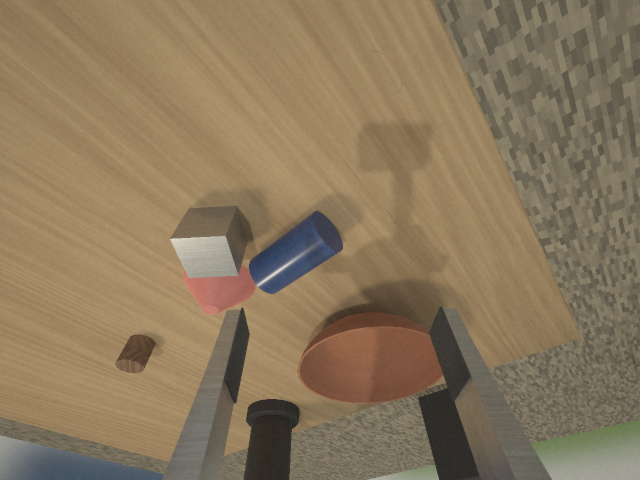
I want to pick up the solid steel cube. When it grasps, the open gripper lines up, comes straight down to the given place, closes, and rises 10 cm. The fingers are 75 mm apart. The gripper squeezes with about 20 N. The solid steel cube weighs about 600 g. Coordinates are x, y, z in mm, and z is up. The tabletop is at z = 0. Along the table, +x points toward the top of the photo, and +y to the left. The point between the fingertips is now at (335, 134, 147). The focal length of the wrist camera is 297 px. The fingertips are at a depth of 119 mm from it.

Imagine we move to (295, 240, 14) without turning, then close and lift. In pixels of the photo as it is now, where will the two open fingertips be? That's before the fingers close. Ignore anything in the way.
(154, 217) and (245, 217)

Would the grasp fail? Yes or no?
No

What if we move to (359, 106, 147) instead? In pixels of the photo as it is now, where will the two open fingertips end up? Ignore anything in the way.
(316, 278) and (529, 277)

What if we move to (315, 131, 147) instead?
(259, 348) and (429, 346)
